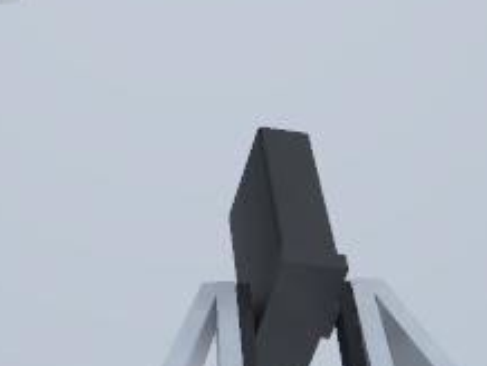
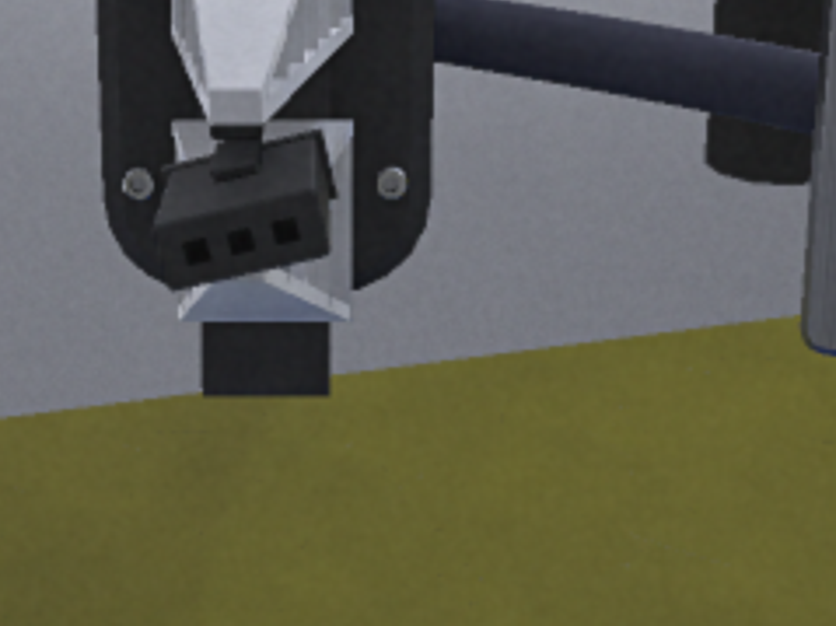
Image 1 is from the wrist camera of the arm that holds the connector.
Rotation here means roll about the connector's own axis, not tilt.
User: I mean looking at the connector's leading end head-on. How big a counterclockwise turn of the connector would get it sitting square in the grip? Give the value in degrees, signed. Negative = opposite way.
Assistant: -13

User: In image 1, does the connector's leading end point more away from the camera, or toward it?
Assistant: Away

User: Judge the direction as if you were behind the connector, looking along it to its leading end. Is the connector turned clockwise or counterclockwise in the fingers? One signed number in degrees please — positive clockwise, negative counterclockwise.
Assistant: 13

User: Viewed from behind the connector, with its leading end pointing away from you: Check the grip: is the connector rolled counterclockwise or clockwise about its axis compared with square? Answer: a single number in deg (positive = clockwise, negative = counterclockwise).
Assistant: 13
